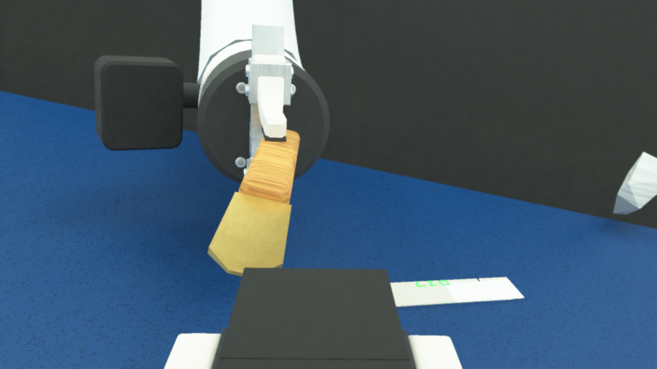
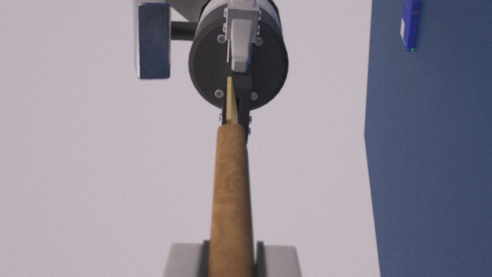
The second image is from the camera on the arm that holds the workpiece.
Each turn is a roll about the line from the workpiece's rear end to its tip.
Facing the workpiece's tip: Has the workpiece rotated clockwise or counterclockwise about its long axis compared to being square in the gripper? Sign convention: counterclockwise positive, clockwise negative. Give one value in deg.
-11

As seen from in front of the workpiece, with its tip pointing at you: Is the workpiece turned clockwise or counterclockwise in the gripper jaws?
Clockwise

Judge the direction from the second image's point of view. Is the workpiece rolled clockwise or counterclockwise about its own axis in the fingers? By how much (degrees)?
Counterclockwise, 11°

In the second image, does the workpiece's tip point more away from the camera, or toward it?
Away
